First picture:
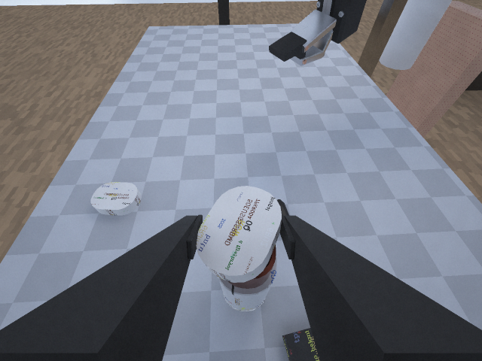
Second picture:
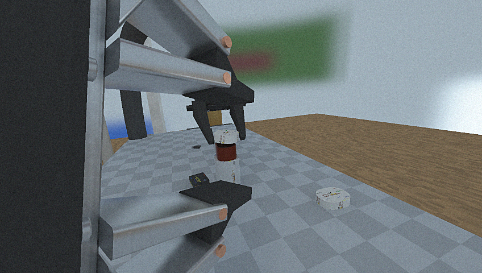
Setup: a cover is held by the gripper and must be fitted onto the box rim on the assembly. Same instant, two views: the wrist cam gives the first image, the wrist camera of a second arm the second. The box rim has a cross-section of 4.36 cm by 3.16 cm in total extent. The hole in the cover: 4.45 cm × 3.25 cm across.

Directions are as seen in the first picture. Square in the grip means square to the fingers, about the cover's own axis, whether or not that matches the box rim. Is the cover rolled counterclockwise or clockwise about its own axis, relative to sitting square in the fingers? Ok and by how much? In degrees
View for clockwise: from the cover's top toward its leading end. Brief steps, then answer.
Across its leading end, its midline runs from (213, 223) to (274, 248)
Square in the fingers, that would run from (209, 236) to (276, 233)
So it's rolled about 26° clockwise
Answer: 26° clockwise

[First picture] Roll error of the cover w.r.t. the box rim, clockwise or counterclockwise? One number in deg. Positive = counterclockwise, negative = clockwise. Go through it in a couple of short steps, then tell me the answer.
Across its leading end, its midline runs from (213, 223) to (274, 248)
Matched to the box rim, that would run from (209, 235) to (276, 234)
So it's rolled about 24° clockwise
Answer: -24

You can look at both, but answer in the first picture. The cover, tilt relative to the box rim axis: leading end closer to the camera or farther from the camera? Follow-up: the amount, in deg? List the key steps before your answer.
If it were straight, the cover would be seen about 24° from end-on
It's seen about 25° from end-on
Its top leans 25 - 24 = 1° farther from the camera, so its leading end points closer to the camera
Answer: 1° closer

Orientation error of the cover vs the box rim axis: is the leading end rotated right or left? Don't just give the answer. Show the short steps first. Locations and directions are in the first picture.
Leading end at (242, 234)
10 mm back along its center line: (240, 226)
If it were straight, that would be at (242, 226)
The difference has a component of 2.3 px left
At about 1.97 px/mm, that's 2.3 / 1.97 = 1.2 mm
Its top leans asin(1.2 / 10) = 7° that way, so its leading end points right
Answer: right

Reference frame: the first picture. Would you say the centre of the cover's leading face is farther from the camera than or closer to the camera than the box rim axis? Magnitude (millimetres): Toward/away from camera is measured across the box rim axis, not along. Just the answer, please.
0.8 mm closer
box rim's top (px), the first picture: (247, 238)
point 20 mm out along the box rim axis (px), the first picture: (248, 222)
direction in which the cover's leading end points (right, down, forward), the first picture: [0.11, 0.62, 0.77]
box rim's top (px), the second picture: (225, 143)
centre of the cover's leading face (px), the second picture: (226, 139)
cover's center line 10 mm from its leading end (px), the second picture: (226, 133)
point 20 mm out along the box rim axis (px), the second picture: (224, 131)
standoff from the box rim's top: 6.2 mm
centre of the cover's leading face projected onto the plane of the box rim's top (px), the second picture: (226, 143)
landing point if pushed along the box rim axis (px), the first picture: (242, 239)
